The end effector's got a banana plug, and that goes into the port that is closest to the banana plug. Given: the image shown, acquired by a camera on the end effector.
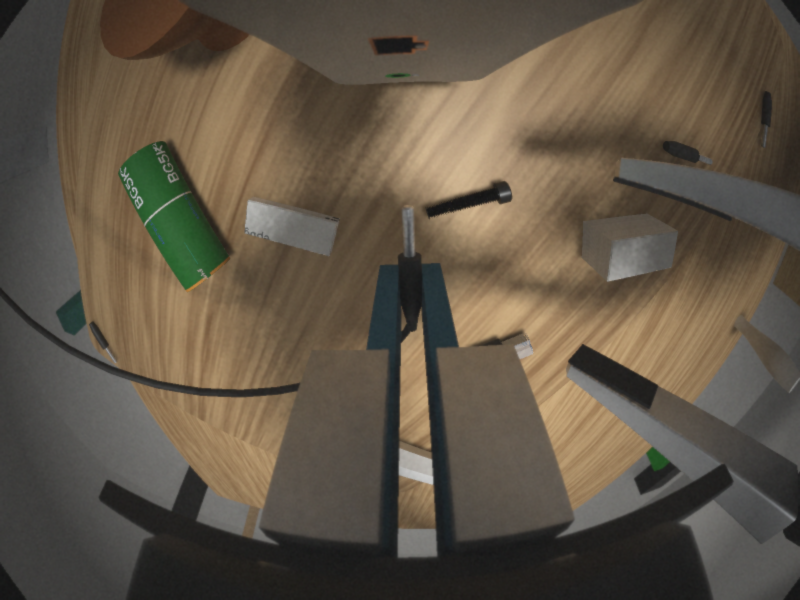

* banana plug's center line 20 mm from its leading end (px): (409, 261)
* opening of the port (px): (397, 75)
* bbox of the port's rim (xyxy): [390, 74, 405, 76]
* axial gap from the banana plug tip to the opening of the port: 41.9 mm
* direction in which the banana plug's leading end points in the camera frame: [-0.04, -0.82, -0.57]
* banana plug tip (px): (407, 206)
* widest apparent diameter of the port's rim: 15 px
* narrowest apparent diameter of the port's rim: 3 px
